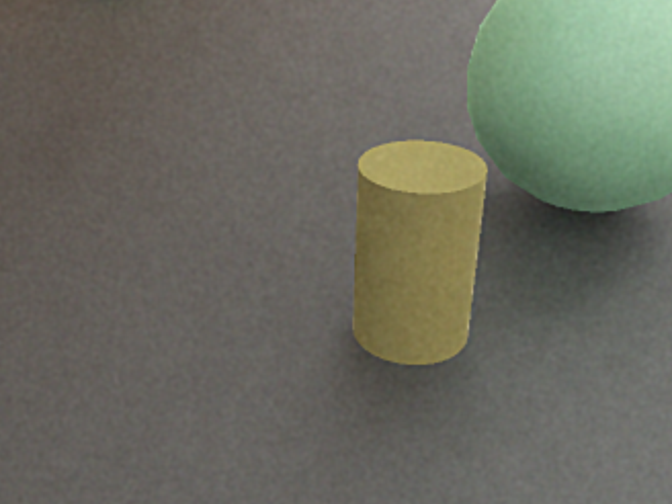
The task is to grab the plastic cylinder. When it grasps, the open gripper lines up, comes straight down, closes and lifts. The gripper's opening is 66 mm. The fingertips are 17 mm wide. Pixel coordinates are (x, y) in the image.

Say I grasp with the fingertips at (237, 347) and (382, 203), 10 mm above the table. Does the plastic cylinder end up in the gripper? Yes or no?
No
